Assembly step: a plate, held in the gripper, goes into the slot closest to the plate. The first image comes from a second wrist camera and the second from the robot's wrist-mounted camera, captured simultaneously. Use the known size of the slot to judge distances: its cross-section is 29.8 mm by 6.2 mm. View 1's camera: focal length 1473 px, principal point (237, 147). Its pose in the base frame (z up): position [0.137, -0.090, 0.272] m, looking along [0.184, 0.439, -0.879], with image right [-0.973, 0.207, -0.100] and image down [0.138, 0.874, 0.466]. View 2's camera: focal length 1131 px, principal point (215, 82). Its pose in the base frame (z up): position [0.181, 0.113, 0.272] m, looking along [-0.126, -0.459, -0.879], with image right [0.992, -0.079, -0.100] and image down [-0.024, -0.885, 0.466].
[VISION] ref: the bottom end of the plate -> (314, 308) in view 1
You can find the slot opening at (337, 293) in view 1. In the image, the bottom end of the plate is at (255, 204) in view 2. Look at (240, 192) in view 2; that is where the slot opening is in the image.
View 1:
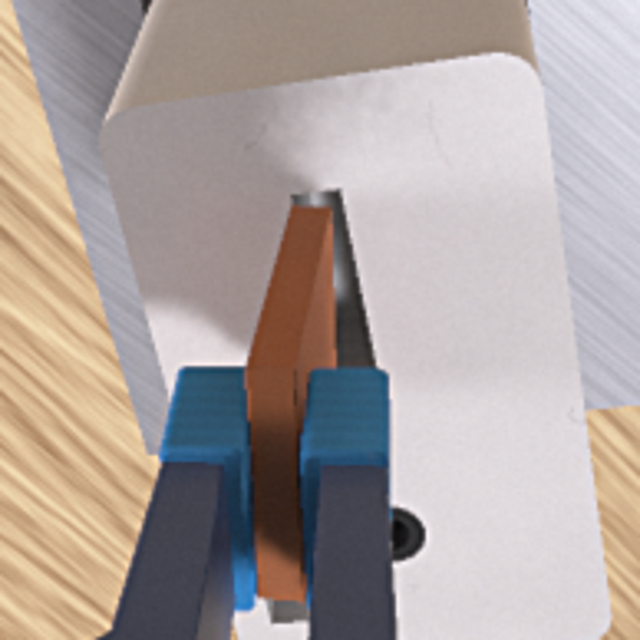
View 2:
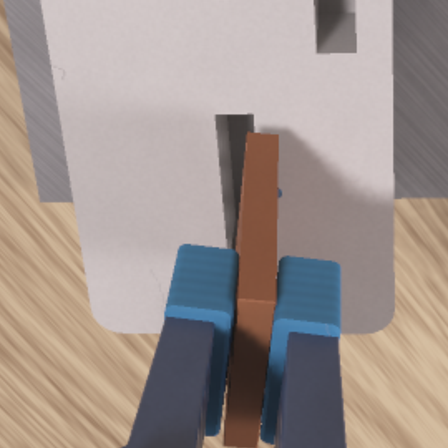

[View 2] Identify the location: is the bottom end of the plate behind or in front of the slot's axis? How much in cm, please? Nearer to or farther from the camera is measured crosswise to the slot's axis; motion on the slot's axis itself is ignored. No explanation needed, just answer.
In front, 0.03 cm
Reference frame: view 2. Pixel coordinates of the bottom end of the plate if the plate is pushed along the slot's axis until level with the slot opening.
(256, 193)
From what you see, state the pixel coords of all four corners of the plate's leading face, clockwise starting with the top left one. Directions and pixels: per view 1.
(291, 204), (332, 205), (337, 406), (299, 404)
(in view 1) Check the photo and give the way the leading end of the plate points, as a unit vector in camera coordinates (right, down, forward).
[0.15, -0.39, 0.91]
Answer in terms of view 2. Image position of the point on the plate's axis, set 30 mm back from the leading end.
(249, 338)
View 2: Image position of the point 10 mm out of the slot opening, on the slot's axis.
(235, 227)
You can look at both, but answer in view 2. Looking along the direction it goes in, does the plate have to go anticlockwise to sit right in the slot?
Yes
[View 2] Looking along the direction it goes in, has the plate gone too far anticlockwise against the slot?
No
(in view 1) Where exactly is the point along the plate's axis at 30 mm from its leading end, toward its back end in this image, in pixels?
(284, 447)
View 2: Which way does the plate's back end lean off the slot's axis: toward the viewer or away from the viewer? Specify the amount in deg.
Away, 5 deg
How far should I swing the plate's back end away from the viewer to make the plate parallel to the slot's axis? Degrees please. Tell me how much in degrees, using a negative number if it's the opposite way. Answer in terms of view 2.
-5
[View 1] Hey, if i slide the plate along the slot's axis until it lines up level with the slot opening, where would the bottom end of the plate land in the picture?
(316, 294)
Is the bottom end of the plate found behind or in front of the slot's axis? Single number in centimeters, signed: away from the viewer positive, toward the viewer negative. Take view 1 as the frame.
0.05
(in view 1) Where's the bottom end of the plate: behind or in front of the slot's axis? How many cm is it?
Behind, 0.05 cm
